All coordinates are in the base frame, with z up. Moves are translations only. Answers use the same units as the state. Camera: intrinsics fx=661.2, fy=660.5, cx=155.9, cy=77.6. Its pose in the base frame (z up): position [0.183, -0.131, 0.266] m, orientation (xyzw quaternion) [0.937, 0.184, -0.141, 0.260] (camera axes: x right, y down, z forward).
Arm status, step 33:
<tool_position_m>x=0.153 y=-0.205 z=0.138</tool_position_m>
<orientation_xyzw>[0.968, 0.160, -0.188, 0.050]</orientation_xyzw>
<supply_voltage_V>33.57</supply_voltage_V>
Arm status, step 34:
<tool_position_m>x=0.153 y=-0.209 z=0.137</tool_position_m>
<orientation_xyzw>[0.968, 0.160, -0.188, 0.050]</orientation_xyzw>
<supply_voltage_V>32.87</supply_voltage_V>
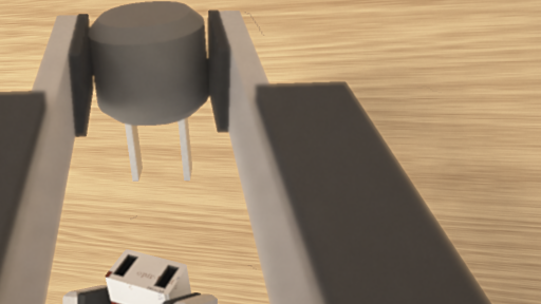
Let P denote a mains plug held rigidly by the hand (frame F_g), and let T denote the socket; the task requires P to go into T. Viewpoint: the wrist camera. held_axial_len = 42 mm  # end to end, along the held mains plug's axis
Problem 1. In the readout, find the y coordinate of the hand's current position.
-0.209
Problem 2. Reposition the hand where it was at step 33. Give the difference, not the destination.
x=0.000 y=0.004 z=0.001
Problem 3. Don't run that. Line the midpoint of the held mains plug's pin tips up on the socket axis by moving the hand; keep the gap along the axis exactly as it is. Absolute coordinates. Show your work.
Now at x=0.153 y=-0.209 z=0.137
Move by x=-0.007 y=-0.004 z=0.004
x: 0.153 - 0.007 = 0.146
y: -0.209 - 0.004 = -0.213
z: 0.137 + 0.004 = 0.141
Final answer: x=0.146 y=-0.213 z=0.141
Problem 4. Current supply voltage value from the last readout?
32.87 V
